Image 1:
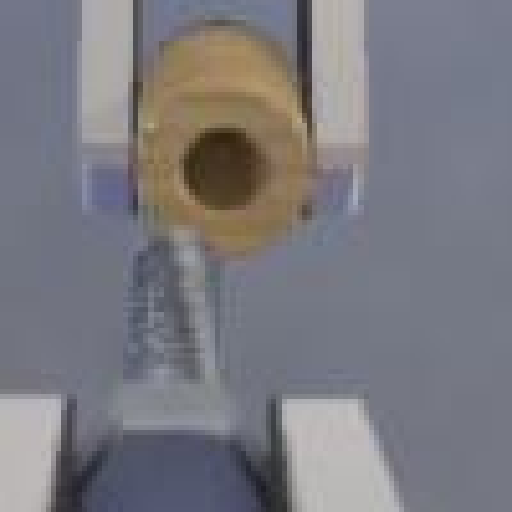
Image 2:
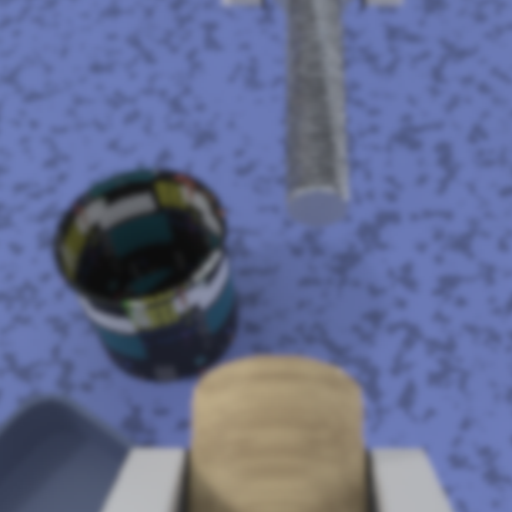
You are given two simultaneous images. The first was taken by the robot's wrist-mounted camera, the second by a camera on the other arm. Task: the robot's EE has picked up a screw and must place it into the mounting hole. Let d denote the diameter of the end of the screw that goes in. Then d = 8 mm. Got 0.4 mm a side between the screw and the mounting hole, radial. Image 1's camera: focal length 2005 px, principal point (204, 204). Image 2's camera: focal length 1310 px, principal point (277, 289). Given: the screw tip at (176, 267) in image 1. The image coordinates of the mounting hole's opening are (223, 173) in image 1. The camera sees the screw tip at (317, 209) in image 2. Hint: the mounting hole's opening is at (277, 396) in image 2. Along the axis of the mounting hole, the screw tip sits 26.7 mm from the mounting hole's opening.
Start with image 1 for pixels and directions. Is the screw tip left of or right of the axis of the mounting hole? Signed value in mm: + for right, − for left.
-5
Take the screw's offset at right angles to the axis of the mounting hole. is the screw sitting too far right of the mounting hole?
no
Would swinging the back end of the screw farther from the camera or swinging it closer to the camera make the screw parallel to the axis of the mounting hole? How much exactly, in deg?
Closer, 1°
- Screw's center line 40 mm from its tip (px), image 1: (171, 461)
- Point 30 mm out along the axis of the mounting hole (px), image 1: (230, 270)
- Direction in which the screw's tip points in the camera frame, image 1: [0.00, -0.32, 0.95]
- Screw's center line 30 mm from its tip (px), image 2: (314, 35)
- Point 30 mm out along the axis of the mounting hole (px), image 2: (277, 183)
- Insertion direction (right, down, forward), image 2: [0.00, 0.83, -0.56]
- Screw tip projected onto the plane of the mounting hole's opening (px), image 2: (321, 400)
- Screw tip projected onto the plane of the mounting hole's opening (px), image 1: (176, 181)
